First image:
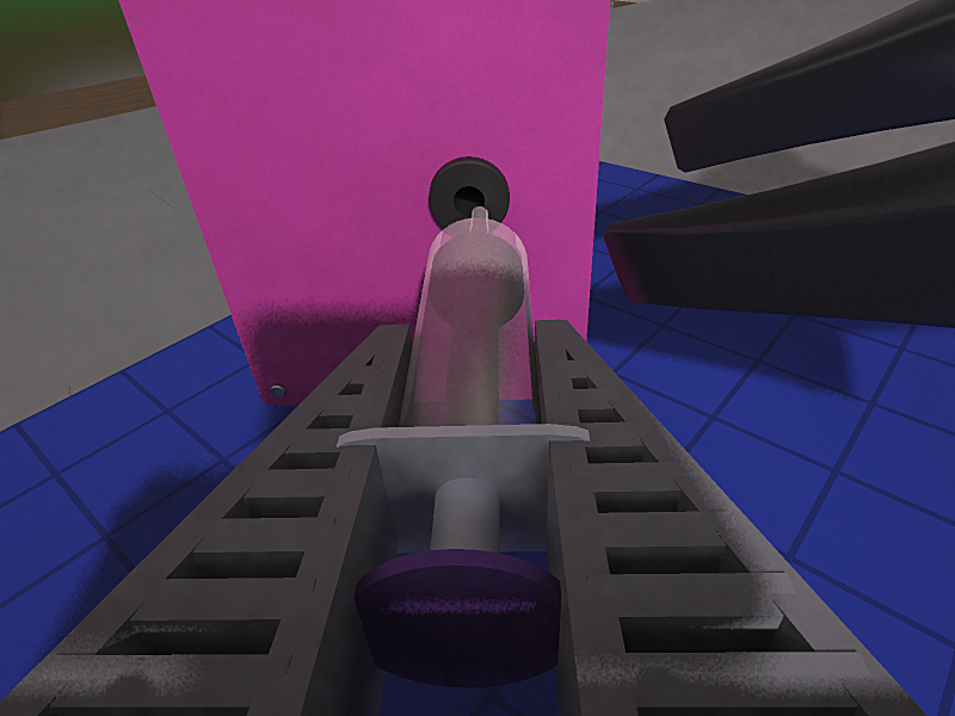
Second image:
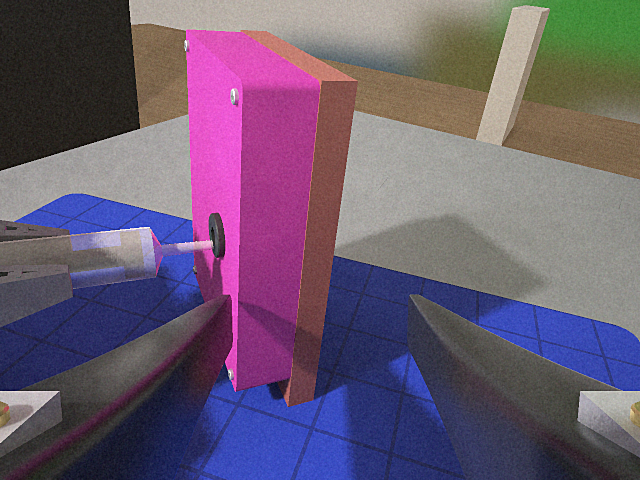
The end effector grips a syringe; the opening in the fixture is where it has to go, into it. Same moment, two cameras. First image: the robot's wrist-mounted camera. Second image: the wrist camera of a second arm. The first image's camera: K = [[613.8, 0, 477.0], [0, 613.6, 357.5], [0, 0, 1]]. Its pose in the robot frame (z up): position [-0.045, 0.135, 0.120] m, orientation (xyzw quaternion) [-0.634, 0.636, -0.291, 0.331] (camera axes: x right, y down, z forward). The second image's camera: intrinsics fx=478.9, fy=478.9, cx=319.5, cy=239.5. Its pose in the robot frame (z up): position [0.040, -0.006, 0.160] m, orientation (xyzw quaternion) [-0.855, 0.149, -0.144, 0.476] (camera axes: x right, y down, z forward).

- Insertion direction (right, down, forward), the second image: [0.91, -0.12, 0.39]
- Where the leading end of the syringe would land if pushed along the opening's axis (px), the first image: [479, 212]
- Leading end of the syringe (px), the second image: [212, 244]
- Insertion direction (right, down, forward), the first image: [0.02, -0.61, 0.79]
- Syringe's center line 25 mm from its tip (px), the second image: [138, 253]
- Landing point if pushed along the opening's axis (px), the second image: [214, 244]
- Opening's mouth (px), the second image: [213, 235]
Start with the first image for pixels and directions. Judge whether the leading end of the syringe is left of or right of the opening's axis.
Right
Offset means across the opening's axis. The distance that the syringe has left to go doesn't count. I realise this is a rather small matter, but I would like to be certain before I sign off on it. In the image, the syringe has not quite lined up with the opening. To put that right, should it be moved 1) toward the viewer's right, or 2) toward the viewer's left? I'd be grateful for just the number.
2
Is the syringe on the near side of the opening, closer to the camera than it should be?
No
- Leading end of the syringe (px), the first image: [479, 214]
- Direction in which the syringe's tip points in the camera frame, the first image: [0.02, -0.61, 0.79]
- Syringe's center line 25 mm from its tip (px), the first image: [477, 277]
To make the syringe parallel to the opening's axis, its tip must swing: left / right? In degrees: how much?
0 deg
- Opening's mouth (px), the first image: [469, 201]
